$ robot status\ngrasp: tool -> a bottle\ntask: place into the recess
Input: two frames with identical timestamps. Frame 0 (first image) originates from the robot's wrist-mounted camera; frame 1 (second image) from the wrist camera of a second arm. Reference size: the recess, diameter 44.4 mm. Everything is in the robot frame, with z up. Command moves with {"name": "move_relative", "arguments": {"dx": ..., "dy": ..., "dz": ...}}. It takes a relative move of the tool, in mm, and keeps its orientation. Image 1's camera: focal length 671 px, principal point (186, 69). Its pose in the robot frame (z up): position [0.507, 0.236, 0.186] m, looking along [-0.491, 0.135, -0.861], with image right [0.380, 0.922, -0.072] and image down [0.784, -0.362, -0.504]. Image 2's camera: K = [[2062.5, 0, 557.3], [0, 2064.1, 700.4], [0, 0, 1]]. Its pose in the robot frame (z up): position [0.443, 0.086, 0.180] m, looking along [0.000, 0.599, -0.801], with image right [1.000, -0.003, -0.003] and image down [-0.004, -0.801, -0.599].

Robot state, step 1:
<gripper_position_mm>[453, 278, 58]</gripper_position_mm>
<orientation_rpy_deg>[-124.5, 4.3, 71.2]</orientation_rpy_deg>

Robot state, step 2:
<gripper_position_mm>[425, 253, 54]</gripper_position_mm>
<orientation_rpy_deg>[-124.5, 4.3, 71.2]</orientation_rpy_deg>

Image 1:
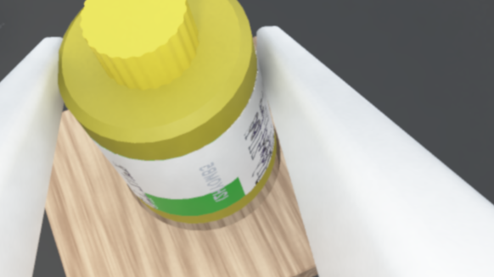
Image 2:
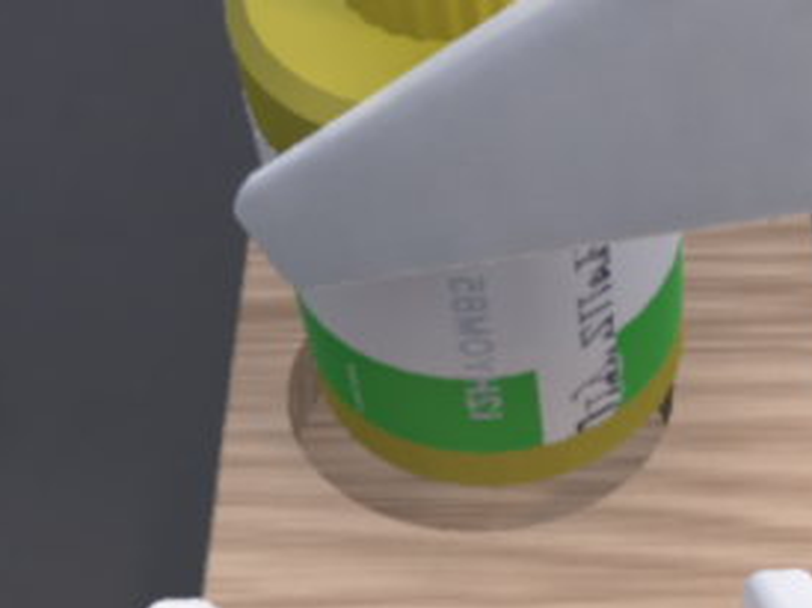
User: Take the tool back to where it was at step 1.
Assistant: {"name": "move_relative", "arguments": {"dx": 28, "dy": 25, "dz": 4}}
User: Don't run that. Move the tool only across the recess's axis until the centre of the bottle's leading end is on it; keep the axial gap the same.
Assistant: {"name": "move_relative", "arguments": {"dx": -2, "dy": 1, "dz": 0}}
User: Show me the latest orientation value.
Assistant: [-124.5, 4.3, 71.2]
